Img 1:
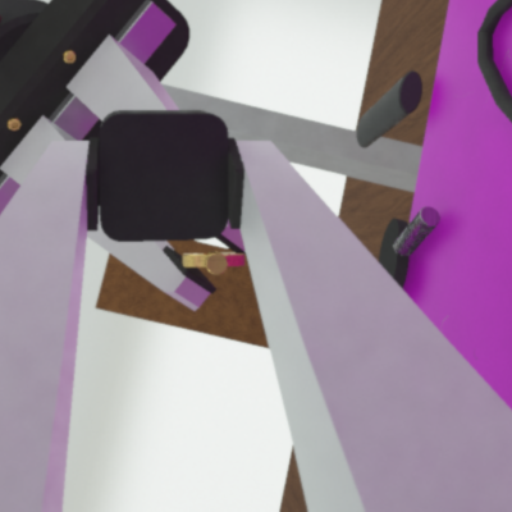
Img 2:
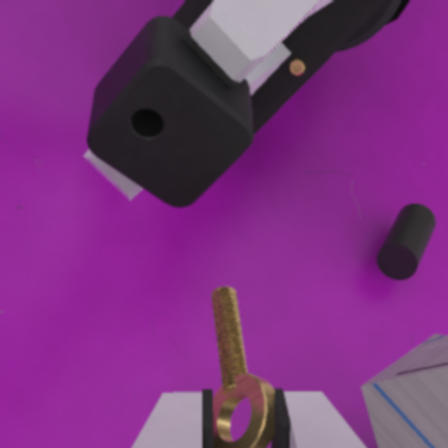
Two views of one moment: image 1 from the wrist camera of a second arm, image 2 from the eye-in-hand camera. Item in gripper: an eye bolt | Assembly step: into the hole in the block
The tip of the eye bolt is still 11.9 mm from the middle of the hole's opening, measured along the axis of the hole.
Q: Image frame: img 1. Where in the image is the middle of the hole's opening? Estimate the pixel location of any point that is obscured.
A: [158, 142]
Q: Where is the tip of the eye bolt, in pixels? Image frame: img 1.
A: [216, 263]
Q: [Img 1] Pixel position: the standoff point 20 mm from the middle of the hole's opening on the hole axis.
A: [153, 135]
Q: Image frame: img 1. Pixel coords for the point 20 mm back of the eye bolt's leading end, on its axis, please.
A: [214, 260]
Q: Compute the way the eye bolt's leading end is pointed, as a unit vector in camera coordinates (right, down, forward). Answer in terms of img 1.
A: [0.04, -0.12, -0.99]
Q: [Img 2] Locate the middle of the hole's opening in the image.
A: [147, 124]
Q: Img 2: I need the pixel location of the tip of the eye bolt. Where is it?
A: [223, 293]
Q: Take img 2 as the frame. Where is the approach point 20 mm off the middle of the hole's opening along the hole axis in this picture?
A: [142, 191]
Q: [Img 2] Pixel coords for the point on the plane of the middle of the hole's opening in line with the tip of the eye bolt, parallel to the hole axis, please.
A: [222, 254]
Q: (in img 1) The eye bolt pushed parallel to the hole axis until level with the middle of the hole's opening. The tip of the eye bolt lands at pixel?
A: [224, 277]
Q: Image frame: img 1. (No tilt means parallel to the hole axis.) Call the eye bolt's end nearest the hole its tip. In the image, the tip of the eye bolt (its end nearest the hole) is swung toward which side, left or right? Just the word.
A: left
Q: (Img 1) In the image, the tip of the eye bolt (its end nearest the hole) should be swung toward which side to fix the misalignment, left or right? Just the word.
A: right
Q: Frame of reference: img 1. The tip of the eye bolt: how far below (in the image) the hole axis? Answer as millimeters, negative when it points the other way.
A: 28.5
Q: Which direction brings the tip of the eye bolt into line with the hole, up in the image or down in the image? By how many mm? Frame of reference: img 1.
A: 28.5 mm up
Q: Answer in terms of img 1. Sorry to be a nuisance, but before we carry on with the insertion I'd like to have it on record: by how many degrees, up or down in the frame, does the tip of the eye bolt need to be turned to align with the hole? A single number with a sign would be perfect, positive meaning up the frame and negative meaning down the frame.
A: -12°
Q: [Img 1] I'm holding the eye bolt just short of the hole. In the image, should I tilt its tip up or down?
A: Down
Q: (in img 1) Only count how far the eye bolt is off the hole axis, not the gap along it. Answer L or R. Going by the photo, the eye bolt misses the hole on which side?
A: R
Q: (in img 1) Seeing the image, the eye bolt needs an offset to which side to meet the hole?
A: The left
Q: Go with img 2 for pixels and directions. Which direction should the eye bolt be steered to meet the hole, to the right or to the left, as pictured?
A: It should be steered to the left.
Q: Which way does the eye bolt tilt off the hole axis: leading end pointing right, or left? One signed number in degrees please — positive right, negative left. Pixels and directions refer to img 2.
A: -5
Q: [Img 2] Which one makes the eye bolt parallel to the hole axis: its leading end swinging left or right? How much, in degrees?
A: 5° right
